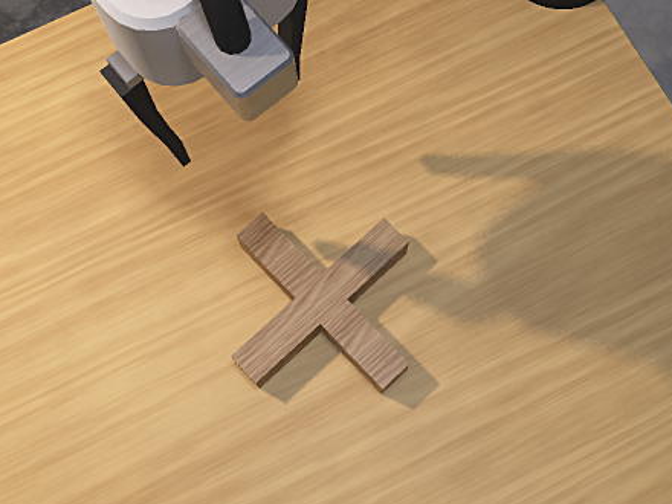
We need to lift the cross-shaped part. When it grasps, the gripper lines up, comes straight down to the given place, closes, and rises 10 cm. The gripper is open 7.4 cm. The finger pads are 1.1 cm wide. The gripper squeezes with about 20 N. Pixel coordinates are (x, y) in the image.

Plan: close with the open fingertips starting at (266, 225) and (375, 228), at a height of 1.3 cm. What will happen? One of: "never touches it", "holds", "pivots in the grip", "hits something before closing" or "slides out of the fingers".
hits something before closing
